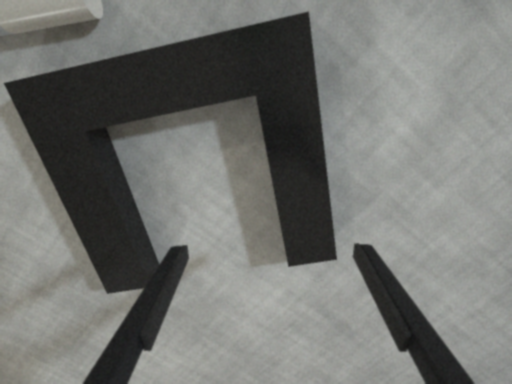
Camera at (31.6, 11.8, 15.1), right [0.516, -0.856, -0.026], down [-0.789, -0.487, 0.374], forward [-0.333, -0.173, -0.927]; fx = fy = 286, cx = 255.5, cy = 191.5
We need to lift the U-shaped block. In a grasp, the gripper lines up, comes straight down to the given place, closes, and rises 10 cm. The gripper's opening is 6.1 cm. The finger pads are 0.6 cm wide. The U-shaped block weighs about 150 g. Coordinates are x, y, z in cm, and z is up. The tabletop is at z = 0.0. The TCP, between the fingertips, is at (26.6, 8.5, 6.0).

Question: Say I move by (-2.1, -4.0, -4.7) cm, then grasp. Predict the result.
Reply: A finger catches its edge, and pushes it aside.

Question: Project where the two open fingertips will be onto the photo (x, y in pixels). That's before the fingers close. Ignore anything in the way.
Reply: (255, 262) and (362, 261)
